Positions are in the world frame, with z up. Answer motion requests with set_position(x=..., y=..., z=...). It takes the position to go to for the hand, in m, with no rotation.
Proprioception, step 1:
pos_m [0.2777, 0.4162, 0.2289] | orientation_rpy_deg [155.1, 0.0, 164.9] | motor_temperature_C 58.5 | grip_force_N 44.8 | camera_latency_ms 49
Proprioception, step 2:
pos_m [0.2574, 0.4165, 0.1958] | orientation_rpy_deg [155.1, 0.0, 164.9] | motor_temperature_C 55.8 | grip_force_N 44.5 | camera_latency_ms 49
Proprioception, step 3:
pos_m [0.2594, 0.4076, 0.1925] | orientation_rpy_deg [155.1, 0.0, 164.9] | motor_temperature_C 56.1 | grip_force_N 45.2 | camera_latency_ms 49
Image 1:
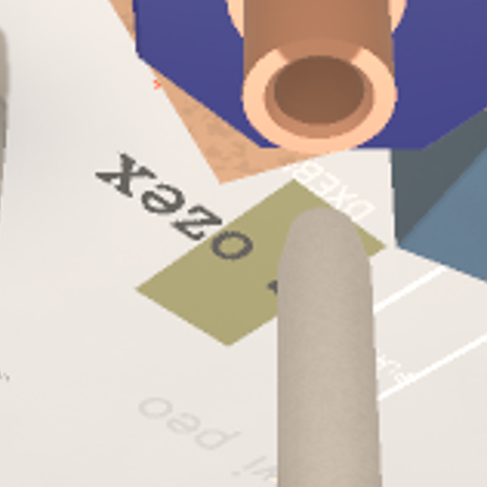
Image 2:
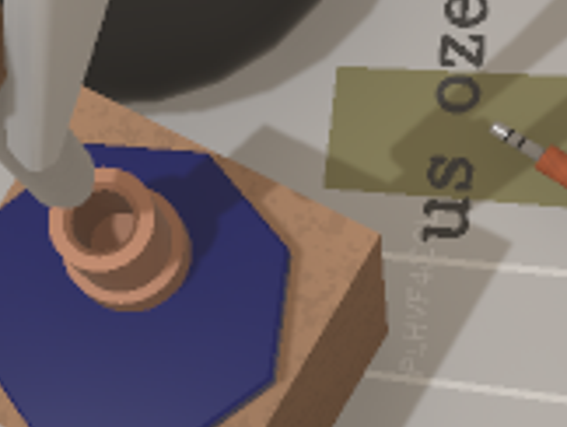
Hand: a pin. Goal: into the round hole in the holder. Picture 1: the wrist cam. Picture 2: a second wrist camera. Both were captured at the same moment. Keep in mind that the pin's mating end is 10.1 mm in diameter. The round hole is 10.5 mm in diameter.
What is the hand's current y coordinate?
0.4076 m
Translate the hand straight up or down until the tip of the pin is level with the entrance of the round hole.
set_position(x=0.2594, y=0.4076, z=0.1724)
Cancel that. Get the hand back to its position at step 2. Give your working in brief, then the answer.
Now at [0.2594, 0.4076, 0.1925]
Move by [-0.0020, 0.0089, 0.0033]
x: 0.2594 - 0.0020 = 0.2574
y: 0.4076 + 0.0089 = 0.4165
z: 0.1925 + 0.0033 = 0.1958
=> set_position(x=0.2574, y=0.4165, z=0.1958)
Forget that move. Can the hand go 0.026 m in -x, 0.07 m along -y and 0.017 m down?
set_position(x=0.2334, y=0.3376, z=0.1755)
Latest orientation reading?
[155.1, 0.0, 164.9]
